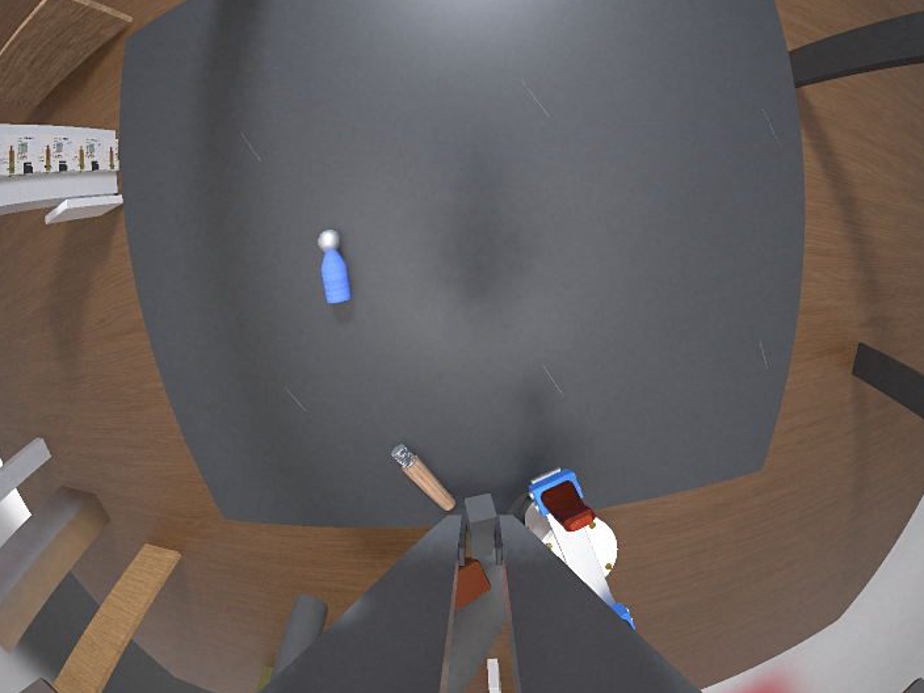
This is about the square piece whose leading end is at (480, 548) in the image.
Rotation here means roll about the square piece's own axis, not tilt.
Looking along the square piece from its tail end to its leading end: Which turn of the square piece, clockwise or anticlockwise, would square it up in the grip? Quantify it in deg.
14° clockwise
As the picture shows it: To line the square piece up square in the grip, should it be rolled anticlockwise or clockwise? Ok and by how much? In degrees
14° clockwise
